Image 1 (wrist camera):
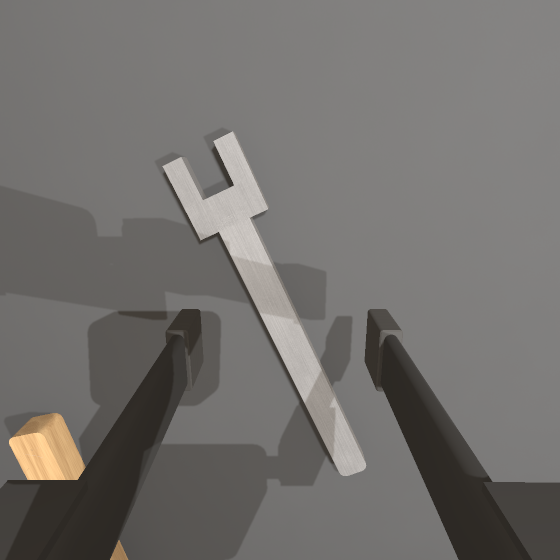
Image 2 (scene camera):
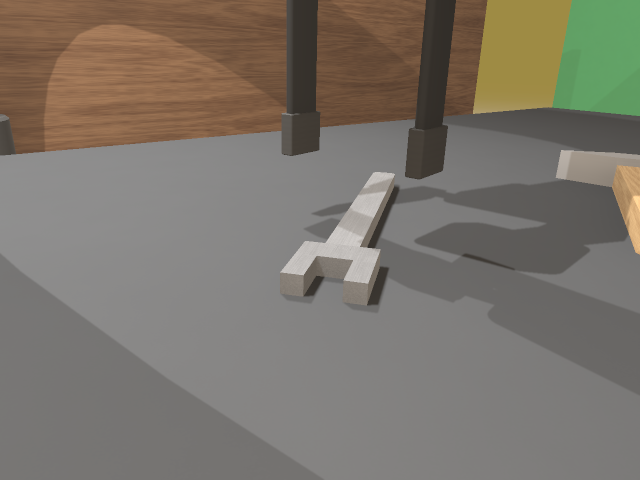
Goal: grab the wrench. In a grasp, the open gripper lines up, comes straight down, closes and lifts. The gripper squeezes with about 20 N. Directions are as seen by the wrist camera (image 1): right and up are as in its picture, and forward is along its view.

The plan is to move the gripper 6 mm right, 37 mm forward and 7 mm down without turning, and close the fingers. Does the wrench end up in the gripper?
Yes
